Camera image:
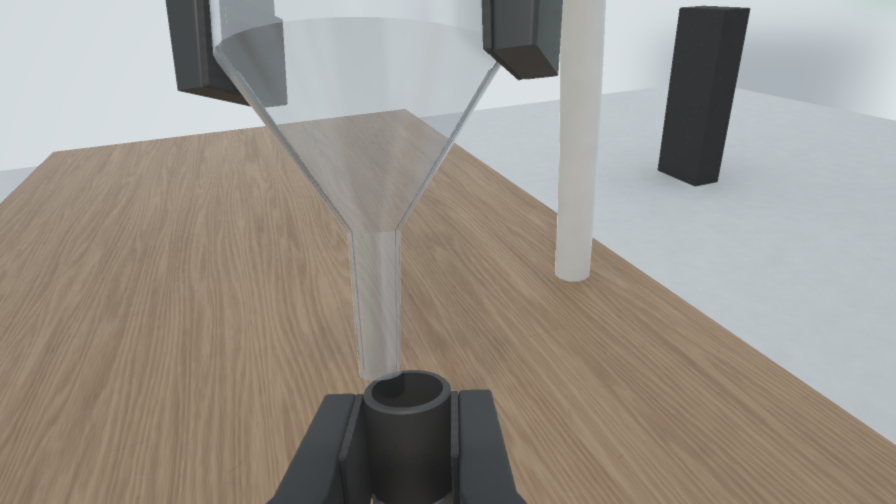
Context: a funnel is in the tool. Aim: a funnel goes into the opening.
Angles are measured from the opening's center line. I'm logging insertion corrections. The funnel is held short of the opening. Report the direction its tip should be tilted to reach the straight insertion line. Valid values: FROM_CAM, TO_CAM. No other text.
FROM_CAM
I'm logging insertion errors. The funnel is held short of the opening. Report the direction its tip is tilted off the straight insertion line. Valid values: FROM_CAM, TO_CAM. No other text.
TO_CAM
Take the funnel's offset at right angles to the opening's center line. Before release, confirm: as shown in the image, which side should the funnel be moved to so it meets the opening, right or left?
Right
